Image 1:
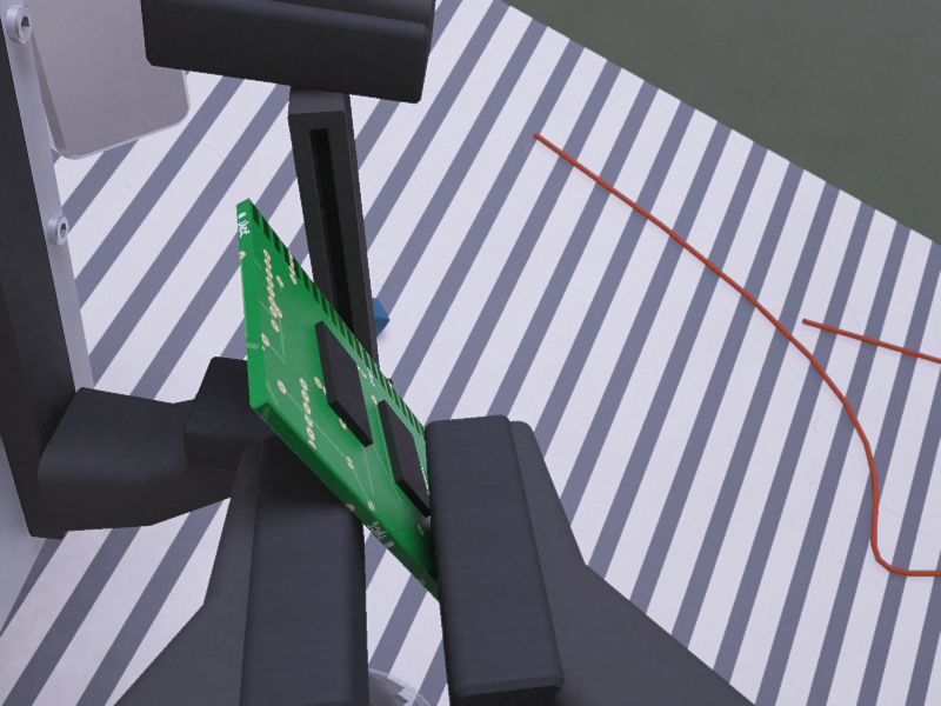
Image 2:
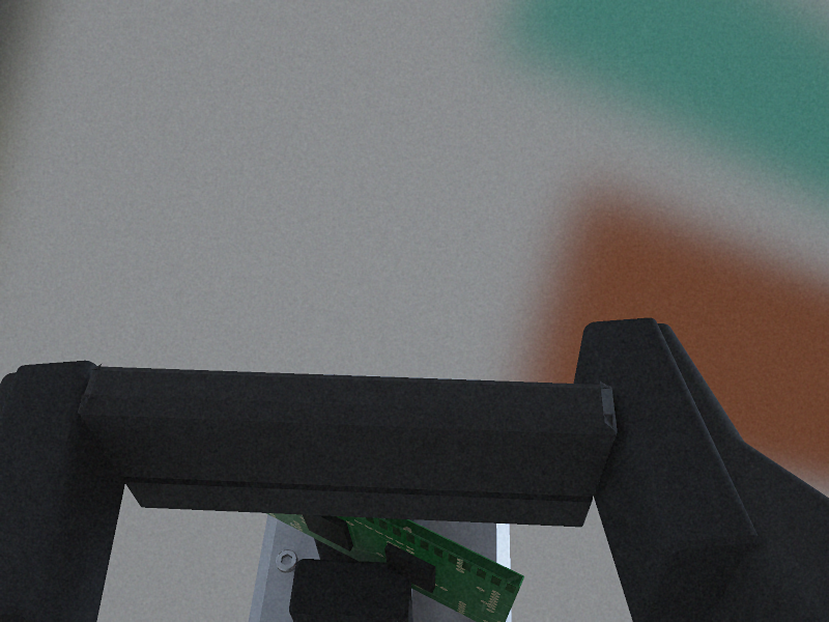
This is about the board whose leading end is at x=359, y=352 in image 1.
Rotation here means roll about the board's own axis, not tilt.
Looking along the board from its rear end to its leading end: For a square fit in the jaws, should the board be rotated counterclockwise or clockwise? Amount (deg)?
clockwise, 23 degrees

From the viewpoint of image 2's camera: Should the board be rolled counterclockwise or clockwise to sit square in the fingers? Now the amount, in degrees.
counterclockwise, 23 degrees

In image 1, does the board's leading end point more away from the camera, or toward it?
away

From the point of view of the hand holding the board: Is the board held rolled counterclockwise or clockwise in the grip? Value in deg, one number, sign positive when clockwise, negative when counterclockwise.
-23
